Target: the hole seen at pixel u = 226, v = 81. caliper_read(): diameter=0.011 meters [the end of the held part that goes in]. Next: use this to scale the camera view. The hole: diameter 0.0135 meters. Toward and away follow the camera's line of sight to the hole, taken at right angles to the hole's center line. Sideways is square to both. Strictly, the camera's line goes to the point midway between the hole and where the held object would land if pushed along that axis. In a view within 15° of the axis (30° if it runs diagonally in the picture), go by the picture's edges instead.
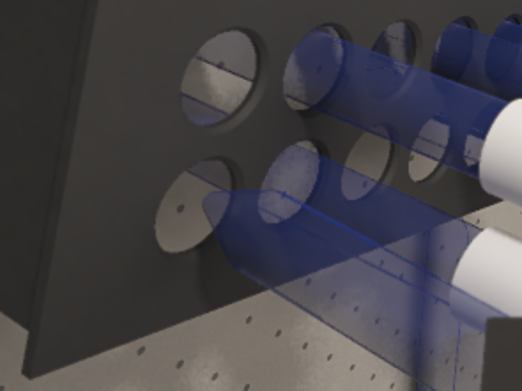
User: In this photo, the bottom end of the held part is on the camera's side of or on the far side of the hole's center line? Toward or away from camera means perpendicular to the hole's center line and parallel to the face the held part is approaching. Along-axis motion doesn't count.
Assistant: far side
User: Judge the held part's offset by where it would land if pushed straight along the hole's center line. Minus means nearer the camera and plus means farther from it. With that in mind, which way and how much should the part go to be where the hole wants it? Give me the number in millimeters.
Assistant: -8.0 mm
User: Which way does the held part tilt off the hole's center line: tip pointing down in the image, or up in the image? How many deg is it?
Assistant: 2 degrees up
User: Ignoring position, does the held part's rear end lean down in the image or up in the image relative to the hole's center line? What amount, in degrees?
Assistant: 2 degrees down
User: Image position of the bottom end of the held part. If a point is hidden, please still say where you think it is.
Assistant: (210, 200)
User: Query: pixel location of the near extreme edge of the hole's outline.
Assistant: (194, 63)
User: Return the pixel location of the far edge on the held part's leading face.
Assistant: (216, 203)
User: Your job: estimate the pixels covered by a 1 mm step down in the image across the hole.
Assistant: 7.7
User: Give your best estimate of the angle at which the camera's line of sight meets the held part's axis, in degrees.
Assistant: 49
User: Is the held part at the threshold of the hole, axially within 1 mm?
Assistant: yes
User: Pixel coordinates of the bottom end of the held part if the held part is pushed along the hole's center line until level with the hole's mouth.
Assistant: (206, 199)
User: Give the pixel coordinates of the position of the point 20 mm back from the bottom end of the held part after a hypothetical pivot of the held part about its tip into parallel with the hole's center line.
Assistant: (319, 257)
